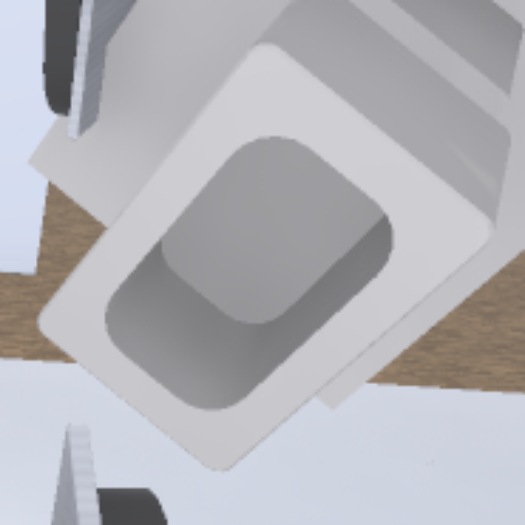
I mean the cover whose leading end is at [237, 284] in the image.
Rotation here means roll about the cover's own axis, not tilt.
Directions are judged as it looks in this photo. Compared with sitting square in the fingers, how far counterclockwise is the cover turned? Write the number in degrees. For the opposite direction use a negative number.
-29
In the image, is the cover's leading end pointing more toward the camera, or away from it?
toward
